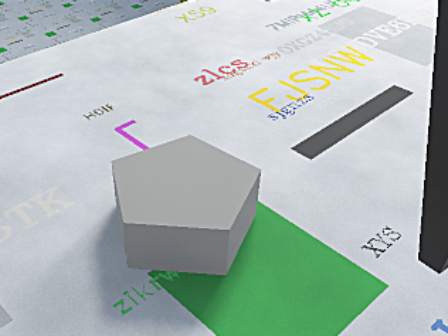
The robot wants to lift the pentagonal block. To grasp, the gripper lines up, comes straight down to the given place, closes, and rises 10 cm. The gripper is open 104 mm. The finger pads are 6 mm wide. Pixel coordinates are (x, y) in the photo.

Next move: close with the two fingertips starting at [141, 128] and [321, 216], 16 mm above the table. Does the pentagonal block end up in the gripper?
Yes
